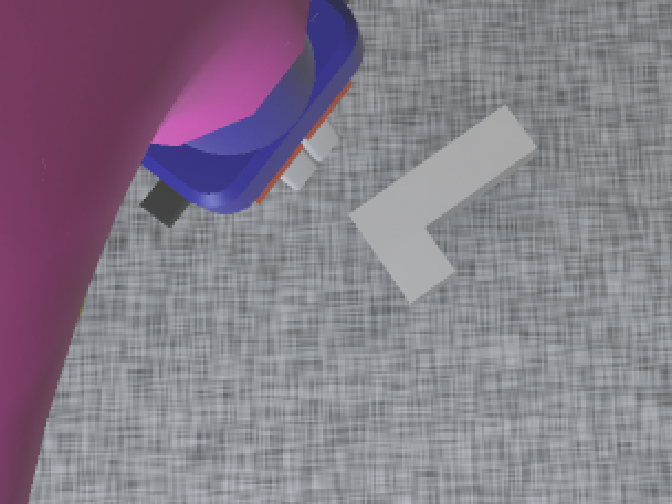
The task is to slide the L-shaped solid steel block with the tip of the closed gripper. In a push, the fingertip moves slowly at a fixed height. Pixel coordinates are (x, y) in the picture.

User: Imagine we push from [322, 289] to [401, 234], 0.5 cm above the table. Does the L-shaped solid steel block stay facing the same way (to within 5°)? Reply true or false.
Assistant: true
